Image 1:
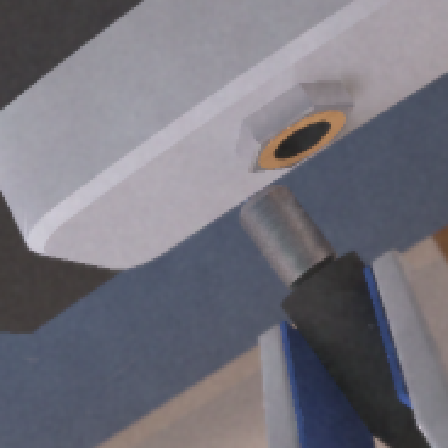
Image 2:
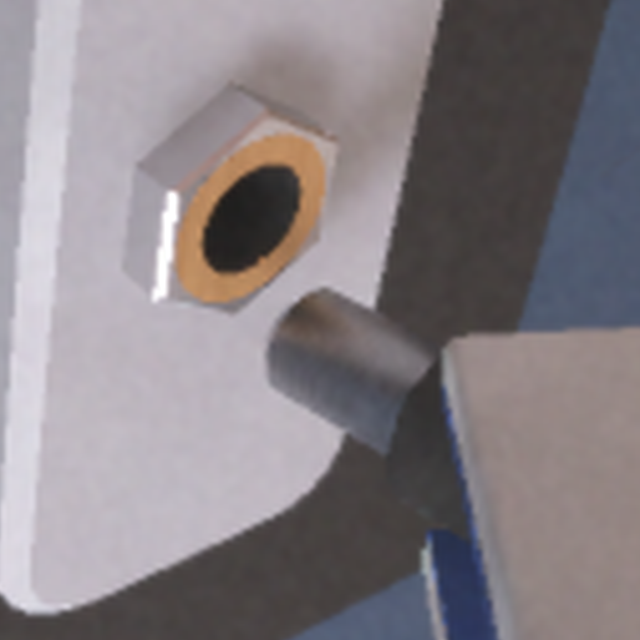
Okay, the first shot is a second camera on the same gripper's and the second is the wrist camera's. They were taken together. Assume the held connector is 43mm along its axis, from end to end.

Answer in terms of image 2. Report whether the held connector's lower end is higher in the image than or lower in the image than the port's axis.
lower

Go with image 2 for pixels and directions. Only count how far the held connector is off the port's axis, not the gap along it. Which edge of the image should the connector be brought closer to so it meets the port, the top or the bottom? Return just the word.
top

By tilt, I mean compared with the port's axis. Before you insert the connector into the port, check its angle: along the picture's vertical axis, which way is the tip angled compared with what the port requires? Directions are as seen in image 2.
Down

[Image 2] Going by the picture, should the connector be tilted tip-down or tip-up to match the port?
tip-up

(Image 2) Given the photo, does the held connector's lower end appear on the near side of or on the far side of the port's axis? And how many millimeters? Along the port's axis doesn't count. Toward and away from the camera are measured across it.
far side, 9.6 mm

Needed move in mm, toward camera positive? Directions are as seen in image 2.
9.6 mm
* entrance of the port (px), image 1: (302, 140)
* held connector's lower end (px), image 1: (258, 197)
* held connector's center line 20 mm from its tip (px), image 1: (343, 313)
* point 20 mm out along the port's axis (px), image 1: (378, 267)
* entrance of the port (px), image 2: (252, 219)
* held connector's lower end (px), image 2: (293, 333)
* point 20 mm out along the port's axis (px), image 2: (459, 379)
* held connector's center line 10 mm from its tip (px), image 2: (400, 394)
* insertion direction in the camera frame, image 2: [-0.61, -0.61, 0.50]
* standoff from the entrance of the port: 2.2 mm
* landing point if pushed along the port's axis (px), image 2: (273, 317)
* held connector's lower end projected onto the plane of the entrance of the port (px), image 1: (250, 184)
